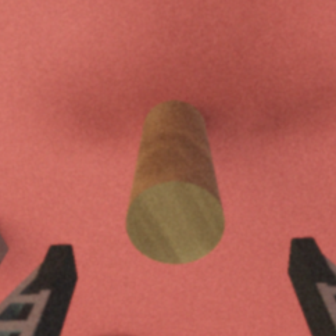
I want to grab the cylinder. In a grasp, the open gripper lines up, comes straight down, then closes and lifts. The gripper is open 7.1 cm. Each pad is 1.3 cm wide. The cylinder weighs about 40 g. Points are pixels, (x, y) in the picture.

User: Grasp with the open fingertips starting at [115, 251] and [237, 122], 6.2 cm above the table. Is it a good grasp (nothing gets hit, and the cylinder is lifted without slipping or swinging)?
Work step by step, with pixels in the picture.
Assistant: Way in: clear.
The fingers overlap it by 2.1 cm from their tips.
Width at the pads: 3.1 cm
Once gripped, the pads press on it head-on.
Weight: about 40 g
Center of mass: [174, 166], 0.1 cm horizontally from the middle of where it's gripped
The pads can hold that.
Answer: Yes
